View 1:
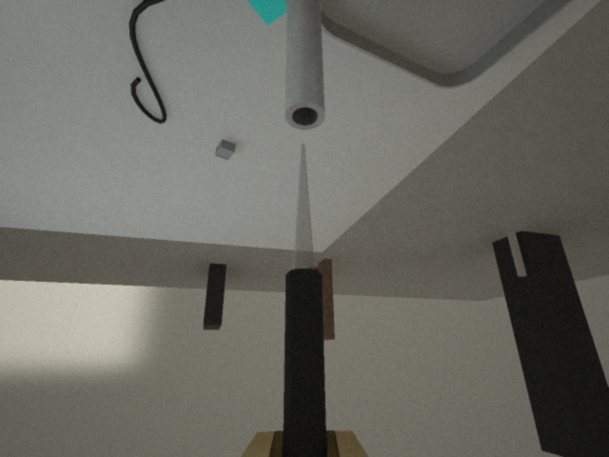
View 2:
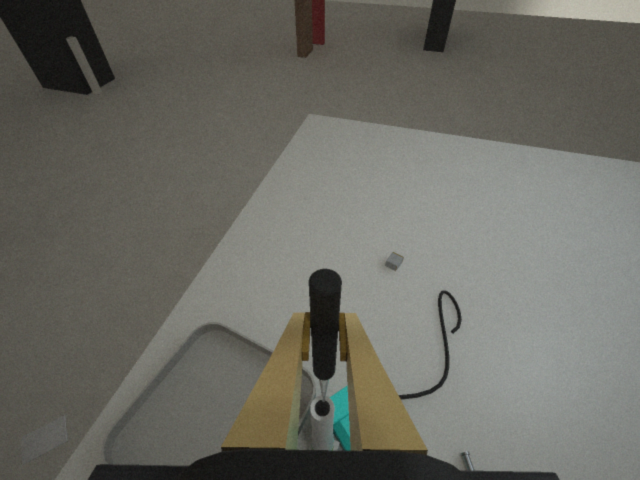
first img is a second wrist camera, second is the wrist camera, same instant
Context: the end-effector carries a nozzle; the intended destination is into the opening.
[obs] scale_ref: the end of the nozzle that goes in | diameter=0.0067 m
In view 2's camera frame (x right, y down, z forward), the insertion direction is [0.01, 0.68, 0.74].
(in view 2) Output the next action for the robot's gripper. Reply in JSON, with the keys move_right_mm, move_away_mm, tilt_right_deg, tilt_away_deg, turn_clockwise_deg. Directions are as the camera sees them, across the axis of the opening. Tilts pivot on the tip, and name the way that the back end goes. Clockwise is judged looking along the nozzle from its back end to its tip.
{"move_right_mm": -0.8, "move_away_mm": -0.4, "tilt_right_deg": 0, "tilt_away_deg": 0, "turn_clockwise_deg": 0}
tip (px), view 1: (303, 144)
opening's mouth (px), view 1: (305, 116)
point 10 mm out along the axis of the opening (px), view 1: (305, 138)
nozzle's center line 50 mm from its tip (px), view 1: (303, 282)
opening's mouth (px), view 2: (322, 408)
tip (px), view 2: (323, 400)
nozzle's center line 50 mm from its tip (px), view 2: (324, 367)
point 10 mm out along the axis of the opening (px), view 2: (322, 402)
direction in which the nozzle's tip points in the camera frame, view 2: [0.00, 0.68, 0.74]
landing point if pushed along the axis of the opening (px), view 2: (323, 407)
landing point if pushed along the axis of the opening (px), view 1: (302, 117)
